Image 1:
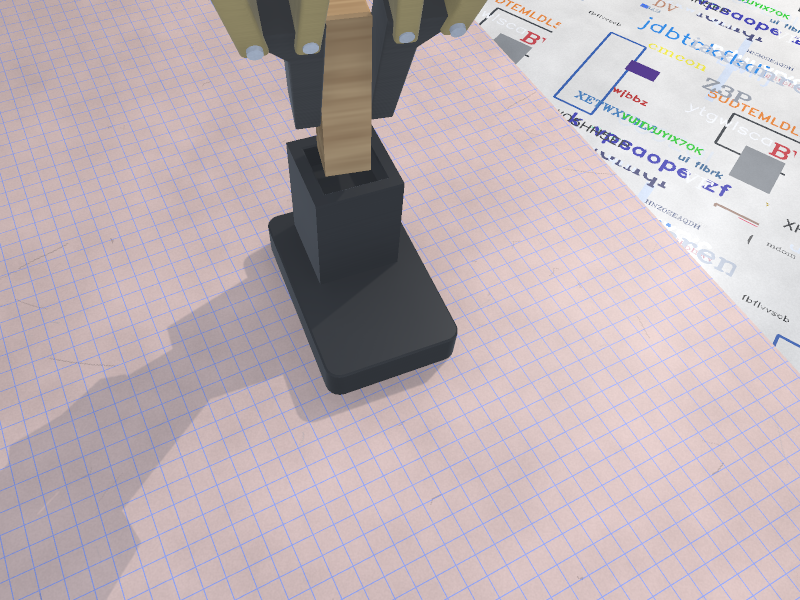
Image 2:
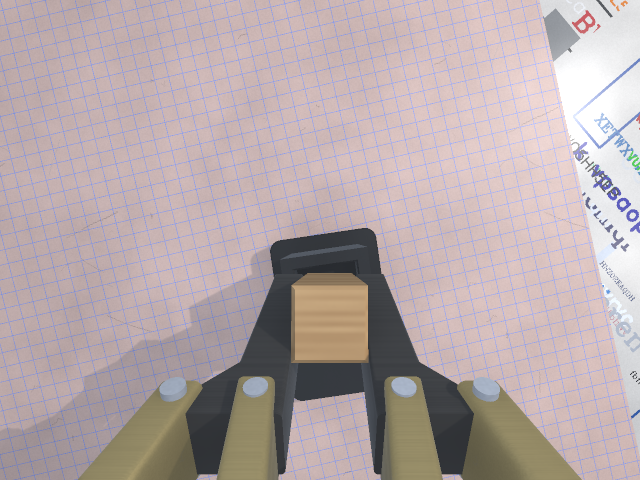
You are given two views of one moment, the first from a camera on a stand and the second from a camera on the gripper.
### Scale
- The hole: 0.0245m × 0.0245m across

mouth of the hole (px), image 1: (344, 162)
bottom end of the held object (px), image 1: (343, 159)
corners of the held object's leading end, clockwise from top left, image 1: (320, 149), (359, 143), (368, 170), (327, 176)
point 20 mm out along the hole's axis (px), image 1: (344, 121)
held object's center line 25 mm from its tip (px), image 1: (342, 104)
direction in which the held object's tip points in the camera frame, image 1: [-0.04, 0.60, 0.80]
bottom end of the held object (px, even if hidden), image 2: (329, 294)
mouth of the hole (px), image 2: (329, 296)
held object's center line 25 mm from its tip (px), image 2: (329, 302)
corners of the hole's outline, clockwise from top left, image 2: (294, 270), (356, 261), (365, 323), (303, 332)
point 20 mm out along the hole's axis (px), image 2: (330, 306)
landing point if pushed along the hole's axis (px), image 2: (329, 294)
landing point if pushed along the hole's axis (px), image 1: (343, 161)
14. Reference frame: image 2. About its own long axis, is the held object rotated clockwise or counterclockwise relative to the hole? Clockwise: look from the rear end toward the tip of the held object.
clockwise
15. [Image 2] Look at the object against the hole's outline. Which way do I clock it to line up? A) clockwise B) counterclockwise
B
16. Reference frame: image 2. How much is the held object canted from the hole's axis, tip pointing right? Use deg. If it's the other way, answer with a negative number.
0
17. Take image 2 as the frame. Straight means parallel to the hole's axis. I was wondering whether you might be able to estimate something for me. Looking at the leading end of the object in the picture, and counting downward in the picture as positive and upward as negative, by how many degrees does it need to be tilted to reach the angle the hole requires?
-3°
